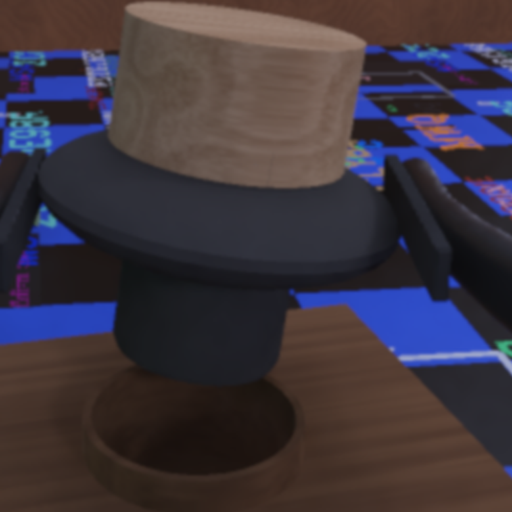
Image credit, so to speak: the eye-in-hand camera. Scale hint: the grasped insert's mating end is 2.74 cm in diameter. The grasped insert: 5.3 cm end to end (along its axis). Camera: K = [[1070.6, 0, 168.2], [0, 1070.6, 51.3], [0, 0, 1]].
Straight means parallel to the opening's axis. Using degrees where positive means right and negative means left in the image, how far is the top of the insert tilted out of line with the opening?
7°
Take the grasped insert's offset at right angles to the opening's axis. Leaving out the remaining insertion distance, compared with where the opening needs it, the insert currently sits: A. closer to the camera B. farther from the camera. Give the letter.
B
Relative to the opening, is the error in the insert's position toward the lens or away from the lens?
Away from the lens
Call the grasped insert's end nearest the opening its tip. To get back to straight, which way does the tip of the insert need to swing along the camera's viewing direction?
Away from the camera
